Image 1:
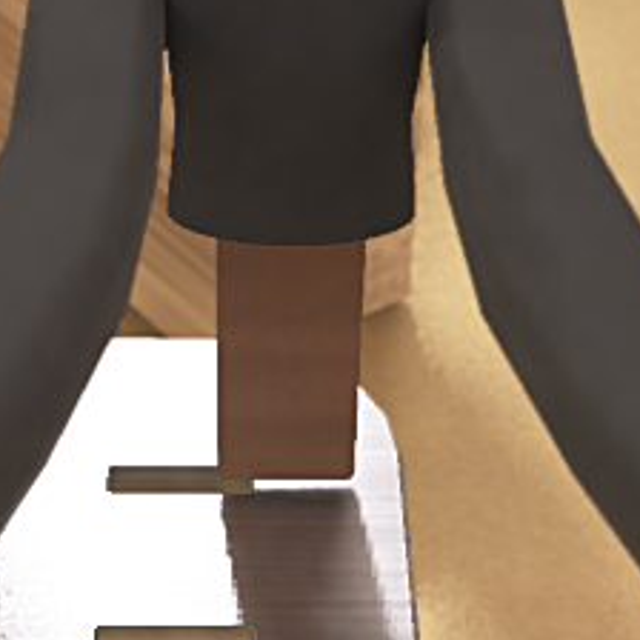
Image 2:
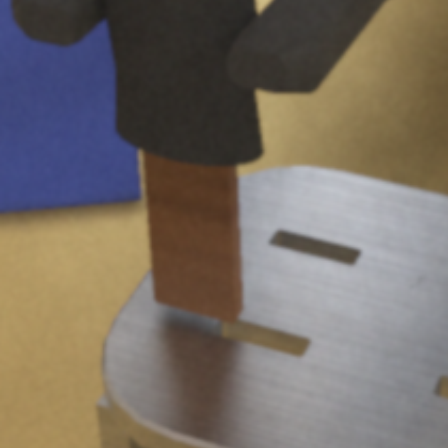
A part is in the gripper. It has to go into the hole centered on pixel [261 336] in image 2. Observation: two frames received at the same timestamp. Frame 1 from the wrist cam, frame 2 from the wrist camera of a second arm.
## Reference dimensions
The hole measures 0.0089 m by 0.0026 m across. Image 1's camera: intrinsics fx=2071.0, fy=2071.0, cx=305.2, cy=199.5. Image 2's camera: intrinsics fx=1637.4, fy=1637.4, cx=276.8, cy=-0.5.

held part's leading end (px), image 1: [285, 469]
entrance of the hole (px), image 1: [180, 479]
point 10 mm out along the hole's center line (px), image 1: [178, 349]
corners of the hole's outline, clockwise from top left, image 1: [107, 464], [254, 464], [254, 493], [104, 493]
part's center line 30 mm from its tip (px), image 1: [295, 35]
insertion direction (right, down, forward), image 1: [-0.02, 0.82, 0.57]
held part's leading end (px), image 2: [198, 307]
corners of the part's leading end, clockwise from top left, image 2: [164, 290], [242, 311], [234, 324], [155, 302]
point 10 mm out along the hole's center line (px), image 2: [258, 249]
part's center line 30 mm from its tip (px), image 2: [181, 28]
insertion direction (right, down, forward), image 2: [0.02, 0.85, 0.52]
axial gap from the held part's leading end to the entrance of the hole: 0.0011 m
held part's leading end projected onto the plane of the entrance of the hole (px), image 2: [199, 316]
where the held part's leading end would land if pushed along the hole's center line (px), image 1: [285, 482]
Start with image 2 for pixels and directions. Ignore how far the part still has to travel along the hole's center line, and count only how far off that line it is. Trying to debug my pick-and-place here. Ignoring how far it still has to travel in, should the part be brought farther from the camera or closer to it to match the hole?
Closer
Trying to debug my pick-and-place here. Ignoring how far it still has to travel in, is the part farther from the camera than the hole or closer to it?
Farther
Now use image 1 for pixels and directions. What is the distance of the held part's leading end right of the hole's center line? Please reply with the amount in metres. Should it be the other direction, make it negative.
0.0063
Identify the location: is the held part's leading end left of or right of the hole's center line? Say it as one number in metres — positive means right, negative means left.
0.0063
